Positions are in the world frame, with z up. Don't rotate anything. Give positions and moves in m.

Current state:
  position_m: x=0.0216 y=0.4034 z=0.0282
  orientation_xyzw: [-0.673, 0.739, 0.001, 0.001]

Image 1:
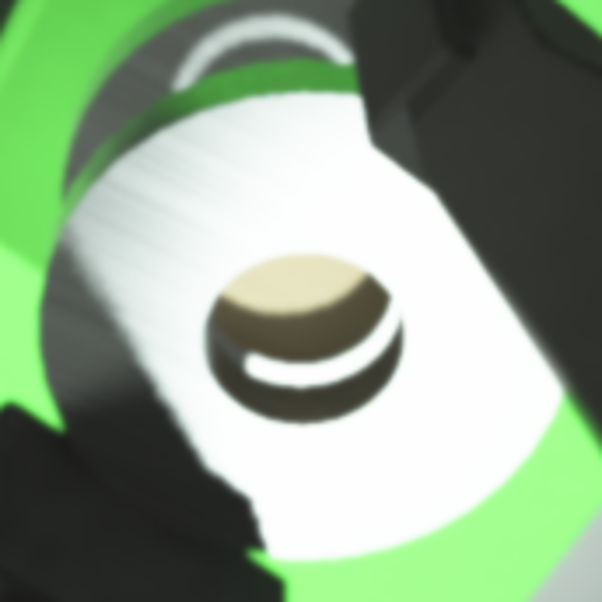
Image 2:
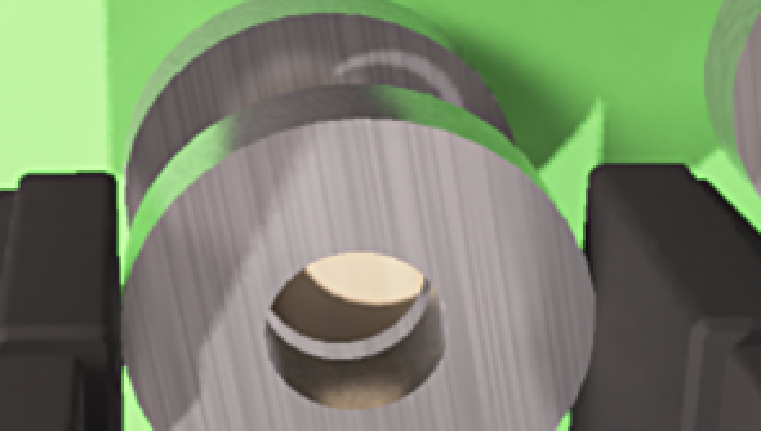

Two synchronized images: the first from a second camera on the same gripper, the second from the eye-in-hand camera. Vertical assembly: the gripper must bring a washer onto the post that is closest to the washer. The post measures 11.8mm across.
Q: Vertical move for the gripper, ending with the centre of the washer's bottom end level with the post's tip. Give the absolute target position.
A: x=0.0216 y=0.4034 z=0.0268
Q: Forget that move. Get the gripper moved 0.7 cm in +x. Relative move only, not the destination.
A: x=0.0070 y=0.0000 z=0.0000
